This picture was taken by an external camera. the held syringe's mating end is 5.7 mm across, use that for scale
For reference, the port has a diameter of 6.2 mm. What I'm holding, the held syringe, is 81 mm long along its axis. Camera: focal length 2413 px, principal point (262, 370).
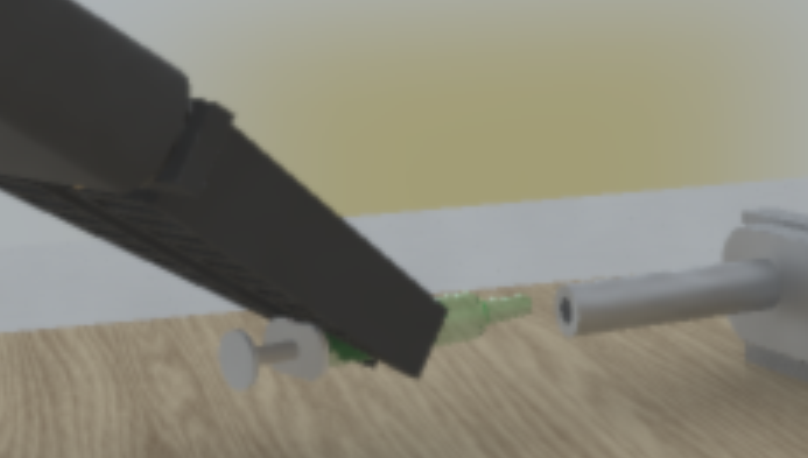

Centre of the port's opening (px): (566, 311)
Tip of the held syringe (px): (525, 305)
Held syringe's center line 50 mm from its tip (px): (353, 338)
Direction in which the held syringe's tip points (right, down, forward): [0.81, -0.16, 0.56]
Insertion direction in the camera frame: [0.94, -0.13, 0.31]
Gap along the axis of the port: 11 mm
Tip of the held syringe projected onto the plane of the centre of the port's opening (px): (568, 299)
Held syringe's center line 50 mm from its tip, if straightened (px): (322, 332)
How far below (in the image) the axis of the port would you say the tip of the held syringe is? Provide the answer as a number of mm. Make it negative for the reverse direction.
-3
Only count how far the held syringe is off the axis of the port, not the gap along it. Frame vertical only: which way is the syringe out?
Toward the top
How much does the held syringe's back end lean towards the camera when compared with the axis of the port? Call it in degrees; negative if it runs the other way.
+16
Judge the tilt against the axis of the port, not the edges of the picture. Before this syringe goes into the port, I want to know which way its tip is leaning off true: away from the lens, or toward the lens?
Away from the lens
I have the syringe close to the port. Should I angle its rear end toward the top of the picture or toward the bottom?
Top
